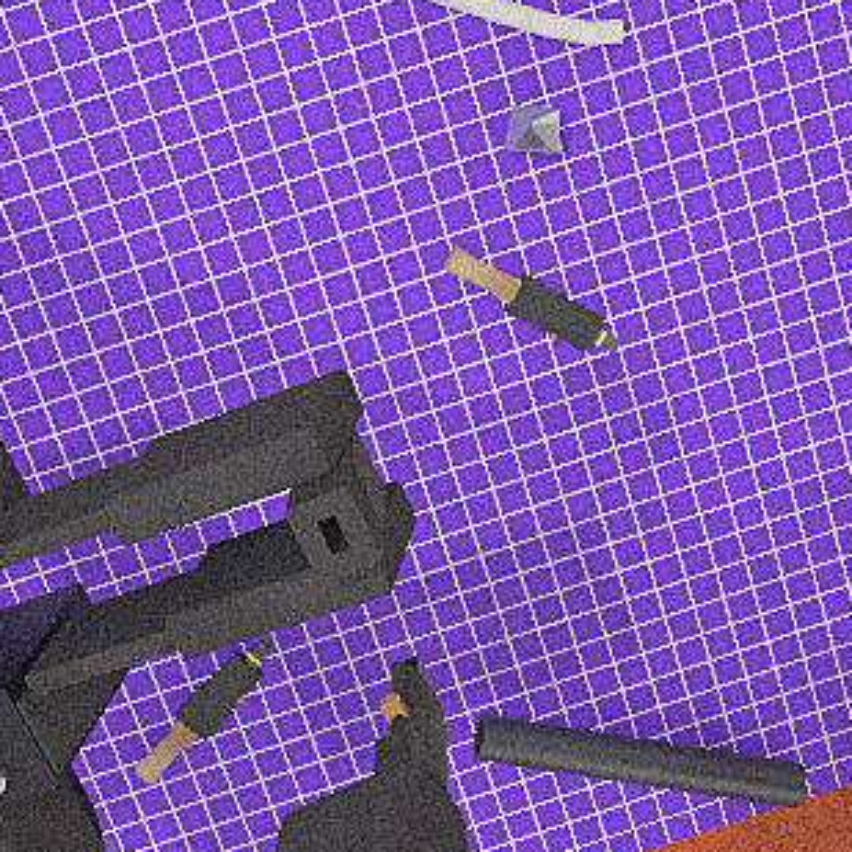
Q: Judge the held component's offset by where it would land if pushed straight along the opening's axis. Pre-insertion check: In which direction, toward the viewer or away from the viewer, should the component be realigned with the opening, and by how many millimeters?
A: Toward the viewer, 5.1 mm
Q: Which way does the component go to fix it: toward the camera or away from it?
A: Toward the camera, 5.1 mm.
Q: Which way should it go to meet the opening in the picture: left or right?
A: Left
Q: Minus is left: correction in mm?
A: -10.9 mm
